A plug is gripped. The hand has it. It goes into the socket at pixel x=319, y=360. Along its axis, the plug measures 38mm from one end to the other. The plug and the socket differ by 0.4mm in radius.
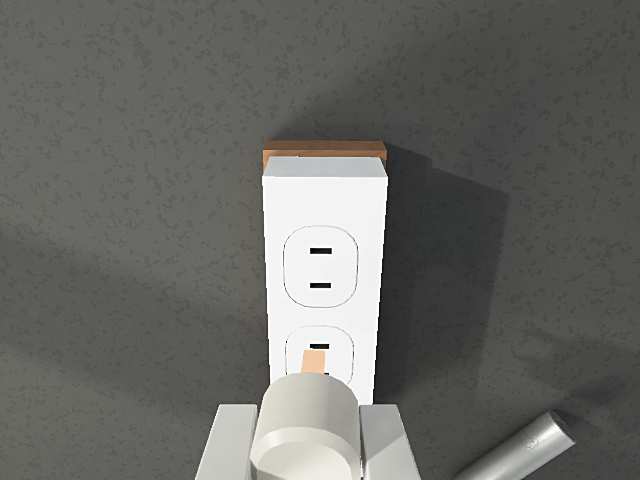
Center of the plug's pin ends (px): (314, 369)
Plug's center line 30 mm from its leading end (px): (306, 449)
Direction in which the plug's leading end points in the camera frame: [0.07, -0.39, 0.92]
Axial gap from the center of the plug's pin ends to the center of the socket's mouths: 26.8 mm
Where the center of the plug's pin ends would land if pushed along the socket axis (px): (315, 318)
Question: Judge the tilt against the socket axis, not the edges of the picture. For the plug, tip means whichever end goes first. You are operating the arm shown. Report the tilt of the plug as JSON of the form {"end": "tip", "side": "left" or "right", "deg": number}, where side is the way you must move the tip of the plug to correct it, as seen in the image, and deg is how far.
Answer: {"end": "tip", "side": "left", "deg": 3}
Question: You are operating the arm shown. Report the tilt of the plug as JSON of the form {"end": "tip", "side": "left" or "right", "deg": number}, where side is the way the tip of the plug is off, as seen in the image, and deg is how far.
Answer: {"end": "tip", "side": "right", "deg": 3}
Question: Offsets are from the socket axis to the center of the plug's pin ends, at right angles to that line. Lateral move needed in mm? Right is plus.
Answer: 1.5 mm
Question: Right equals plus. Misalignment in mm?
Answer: -1.5 mm
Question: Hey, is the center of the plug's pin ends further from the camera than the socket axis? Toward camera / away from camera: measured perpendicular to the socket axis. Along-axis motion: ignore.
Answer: No
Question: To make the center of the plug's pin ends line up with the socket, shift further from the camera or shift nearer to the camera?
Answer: Further
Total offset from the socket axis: 18.2 mm
